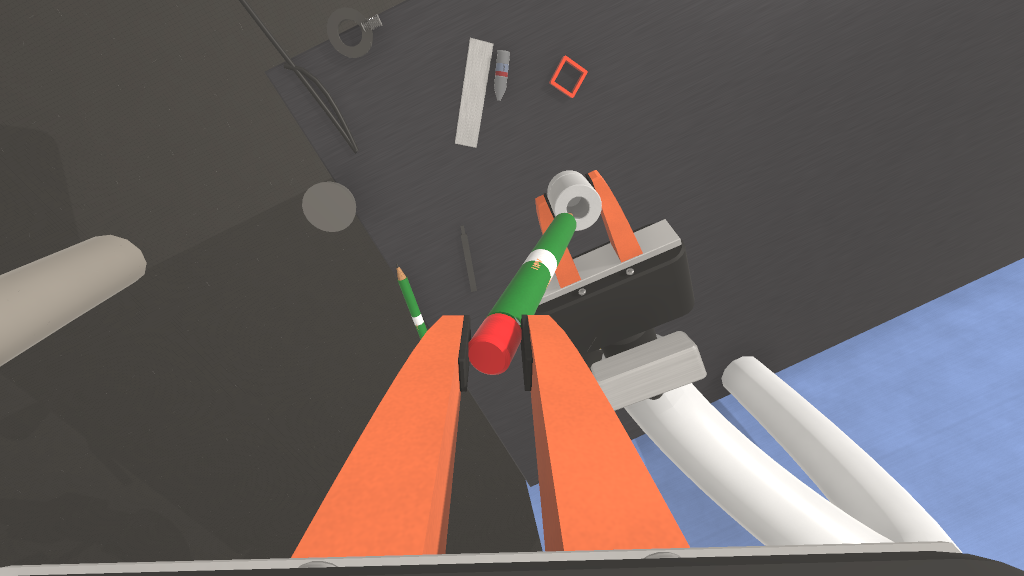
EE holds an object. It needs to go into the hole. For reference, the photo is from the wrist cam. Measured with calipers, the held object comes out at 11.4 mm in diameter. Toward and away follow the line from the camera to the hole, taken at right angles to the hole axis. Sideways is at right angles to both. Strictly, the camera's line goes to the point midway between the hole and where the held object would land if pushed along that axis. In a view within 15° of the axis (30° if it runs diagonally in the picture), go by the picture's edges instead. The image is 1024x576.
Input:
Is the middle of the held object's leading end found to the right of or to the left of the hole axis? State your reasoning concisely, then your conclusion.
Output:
Leading end at (571, 213), hole at (578, 208)
Gap along the axis ≈ 8.2 mm
Pushed straight in, it lands at (568, 208)
Its miss has a component of 8.5 px left
Scale that way ≈ 1.92 px/mm
Offset = 8.5 / 1.92 = 4.4 mm
Answer: left

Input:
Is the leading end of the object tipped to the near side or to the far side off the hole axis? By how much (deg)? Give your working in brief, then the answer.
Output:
Leading end at (571, 213)
50 mm back along its center line: (552, 245)
If it were straight, that would be at (590, 250)
The difference has a component of 20.3 px to the near side
At about 2.23 px/mm, that's 20.3 / 2.23 = 9.1 mm
Its rear end leans asin(9.1 / 50) = 10° that way, so its leading end points to the far side
Answer: 10° to the far side

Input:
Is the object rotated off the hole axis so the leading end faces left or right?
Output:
right

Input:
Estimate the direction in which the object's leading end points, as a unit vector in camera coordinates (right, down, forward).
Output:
[0.28, -0.42, 0.86]

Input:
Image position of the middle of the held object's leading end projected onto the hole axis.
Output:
(580, 213)
